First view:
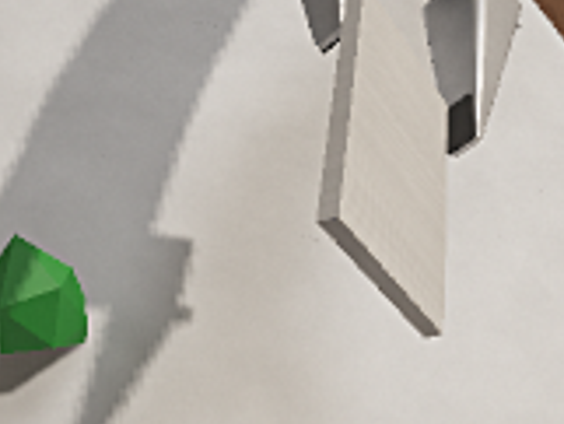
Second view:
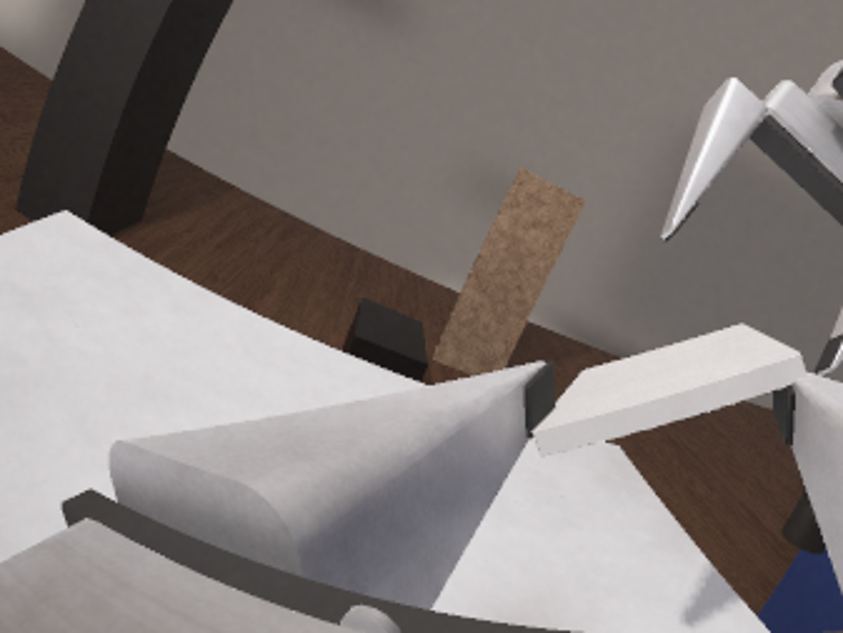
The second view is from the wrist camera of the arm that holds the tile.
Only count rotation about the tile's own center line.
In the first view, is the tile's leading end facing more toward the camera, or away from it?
toward
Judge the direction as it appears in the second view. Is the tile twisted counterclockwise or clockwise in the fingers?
counterclockwise
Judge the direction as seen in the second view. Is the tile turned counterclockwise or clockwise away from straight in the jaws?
counterclockwise
